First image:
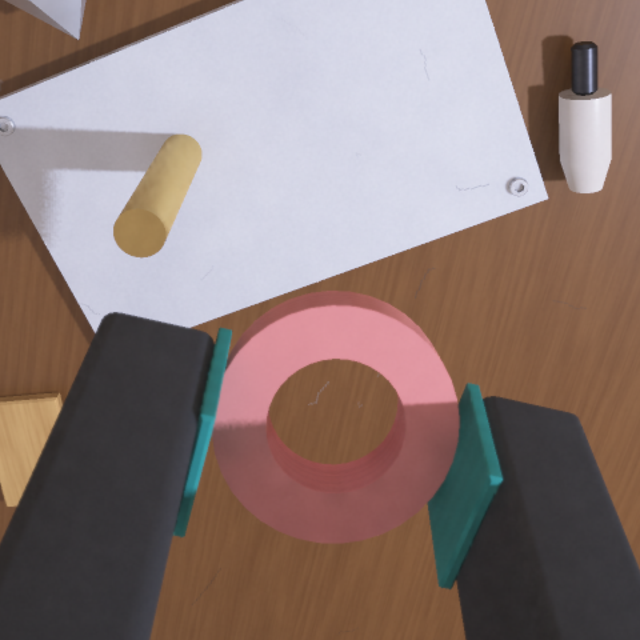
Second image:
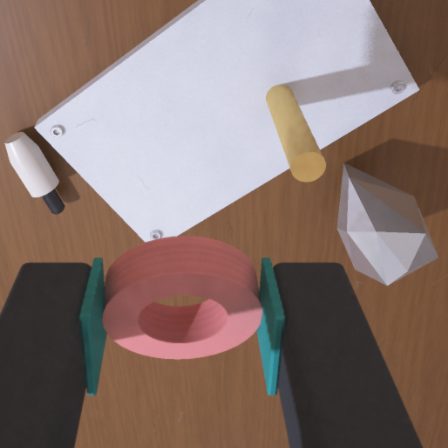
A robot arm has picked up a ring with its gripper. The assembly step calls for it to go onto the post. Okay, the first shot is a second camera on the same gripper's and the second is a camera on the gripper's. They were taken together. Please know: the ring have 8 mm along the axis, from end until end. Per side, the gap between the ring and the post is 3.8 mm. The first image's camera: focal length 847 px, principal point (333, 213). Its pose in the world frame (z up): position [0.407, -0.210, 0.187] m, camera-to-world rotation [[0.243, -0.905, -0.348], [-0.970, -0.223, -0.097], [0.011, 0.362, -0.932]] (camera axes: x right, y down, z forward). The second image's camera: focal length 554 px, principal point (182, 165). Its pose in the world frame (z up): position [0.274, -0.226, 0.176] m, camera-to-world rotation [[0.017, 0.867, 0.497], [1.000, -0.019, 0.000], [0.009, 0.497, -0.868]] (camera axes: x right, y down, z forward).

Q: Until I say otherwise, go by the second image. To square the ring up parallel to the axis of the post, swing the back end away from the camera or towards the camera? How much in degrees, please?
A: 14° towards

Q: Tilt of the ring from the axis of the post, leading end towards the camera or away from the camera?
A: towards

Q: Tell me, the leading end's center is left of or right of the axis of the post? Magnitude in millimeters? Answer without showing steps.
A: 32.8 mm left

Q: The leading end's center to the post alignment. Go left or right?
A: right

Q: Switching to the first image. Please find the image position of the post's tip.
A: (139, 233)

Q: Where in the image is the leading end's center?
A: (333, 402)

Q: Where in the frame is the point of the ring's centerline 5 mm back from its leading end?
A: (335, 416)

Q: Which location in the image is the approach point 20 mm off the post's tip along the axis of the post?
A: (112, 285)

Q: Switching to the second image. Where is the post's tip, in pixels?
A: (308, 167)

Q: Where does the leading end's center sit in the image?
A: (181, 282)

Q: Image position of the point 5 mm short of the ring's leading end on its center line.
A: (182, 305)

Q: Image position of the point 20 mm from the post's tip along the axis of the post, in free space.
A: (326, 211)

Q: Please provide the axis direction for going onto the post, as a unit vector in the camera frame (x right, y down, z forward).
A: [-0.01, -0.50, 0.87]

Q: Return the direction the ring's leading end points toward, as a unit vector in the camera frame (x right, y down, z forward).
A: [-0.04, -0.69, 0.72]

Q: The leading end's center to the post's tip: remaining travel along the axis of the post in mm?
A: 41.1 mm

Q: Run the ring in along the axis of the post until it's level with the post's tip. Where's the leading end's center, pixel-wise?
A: (179, 174)

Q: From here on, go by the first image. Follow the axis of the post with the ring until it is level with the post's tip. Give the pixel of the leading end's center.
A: (330, 267)

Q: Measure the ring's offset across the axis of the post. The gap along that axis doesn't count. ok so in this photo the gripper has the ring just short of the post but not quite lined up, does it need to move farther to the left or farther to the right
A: farther to the left

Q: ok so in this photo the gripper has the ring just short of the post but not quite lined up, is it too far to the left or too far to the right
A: too far to the right
